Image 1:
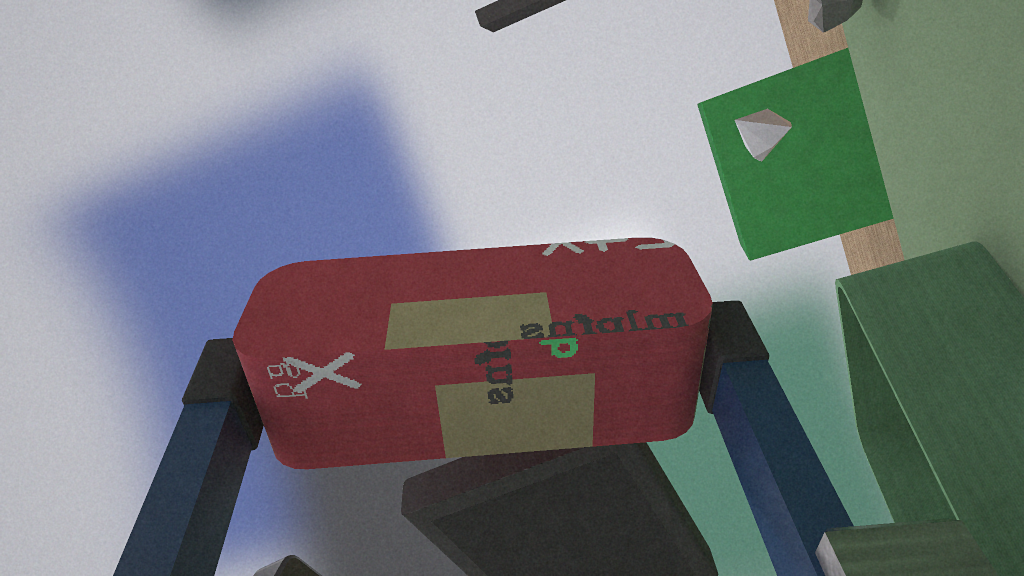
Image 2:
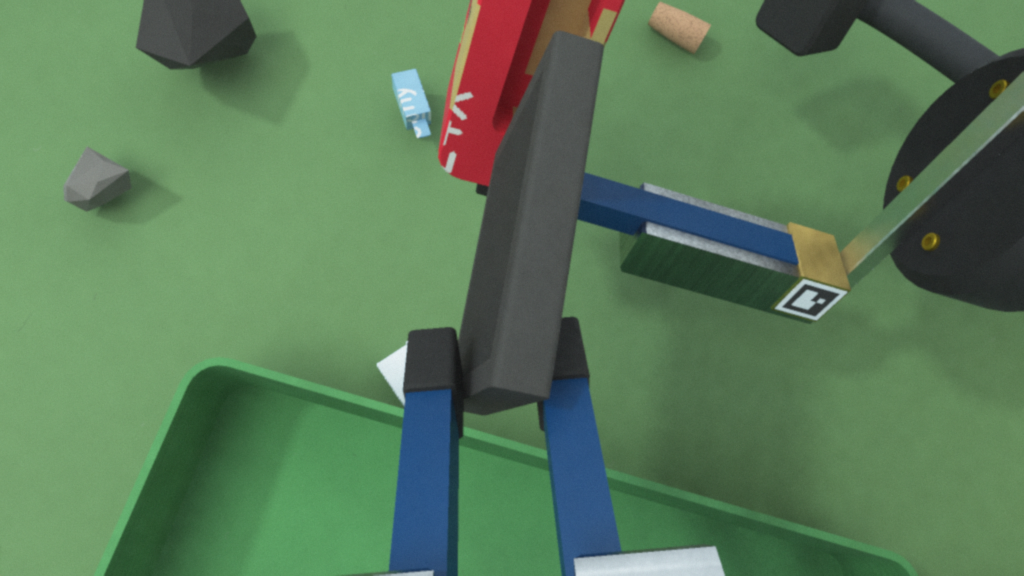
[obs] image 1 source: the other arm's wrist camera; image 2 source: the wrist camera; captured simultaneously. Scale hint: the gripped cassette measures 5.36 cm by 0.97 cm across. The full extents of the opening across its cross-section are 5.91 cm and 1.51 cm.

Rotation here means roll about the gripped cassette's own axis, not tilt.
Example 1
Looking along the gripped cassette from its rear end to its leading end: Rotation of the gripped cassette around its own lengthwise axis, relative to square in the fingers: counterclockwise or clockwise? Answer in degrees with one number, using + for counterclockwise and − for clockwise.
-15
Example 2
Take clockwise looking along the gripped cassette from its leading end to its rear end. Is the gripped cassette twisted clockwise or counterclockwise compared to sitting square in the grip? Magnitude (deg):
15 degrees counterclockwise
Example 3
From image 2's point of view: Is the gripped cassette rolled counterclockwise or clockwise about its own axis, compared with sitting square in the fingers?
Clockwise
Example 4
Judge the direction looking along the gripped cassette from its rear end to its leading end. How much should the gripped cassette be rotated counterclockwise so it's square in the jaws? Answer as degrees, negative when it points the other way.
15
